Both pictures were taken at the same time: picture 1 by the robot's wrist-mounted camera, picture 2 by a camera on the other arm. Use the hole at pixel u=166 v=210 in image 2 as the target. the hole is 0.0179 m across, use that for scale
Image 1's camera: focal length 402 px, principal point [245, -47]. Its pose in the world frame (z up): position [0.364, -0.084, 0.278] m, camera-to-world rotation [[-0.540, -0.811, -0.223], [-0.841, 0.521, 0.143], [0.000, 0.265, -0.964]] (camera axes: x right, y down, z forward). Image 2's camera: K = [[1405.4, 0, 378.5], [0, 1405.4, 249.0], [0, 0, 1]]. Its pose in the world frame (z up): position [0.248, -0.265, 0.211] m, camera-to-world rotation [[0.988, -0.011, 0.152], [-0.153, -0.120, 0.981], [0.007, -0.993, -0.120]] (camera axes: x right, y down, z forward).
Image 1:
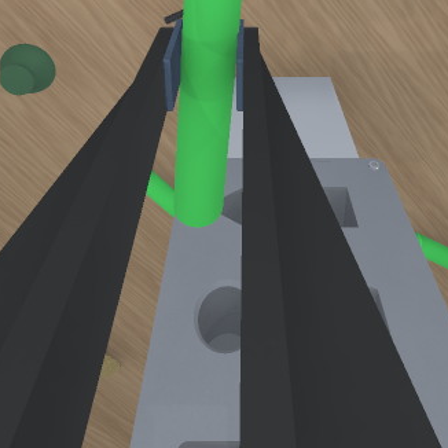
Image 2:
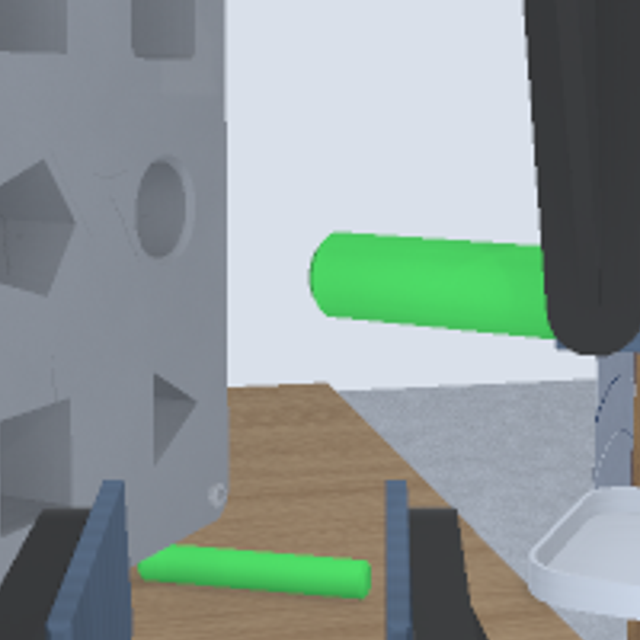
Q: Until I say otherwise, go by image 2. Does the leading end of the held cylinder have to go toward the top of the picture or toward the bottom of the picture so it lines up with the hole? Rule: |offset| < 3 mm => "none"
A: Up

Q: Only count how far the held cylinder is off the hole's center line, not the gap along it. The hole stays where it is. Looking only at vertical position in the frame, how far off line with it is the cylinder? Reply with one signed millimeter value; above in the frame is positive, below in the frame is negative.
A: -9.9 mm

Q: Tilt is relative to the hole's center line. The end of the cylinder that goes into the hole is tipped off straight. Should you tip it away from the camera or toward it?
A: toward

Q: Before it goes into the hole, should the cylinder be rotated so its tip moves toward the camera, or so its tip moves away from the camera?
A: It should be rotated so its tip moves toward the camera.
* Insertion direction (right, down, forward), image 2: [-0.91, -0.06, 0.40]
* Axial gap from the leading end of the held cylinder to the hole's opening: 28.2 mm

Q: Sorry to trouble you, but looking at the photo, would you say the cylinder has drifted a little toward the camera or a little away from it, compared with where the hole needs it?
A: away

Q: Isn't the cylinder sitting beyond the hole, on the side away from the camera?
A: Yes
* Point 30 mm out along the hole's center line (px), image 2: [311, 217]
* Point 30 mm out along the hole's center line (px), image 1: [225, 238]
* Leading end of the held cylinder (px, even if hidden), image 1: [198, 209]
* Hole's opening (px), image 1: [226, 313]
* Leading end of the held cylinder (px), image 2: [325, 273]
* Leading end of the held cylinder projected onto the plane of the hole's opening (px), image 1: [200, 275]
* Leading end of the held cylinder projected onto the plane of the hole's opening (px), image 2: [193, 264]

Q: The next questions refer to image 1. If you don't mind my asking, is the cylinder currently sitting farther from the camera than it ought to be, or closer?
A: farther

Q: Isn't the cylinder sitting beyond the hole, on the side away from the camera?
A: Yes
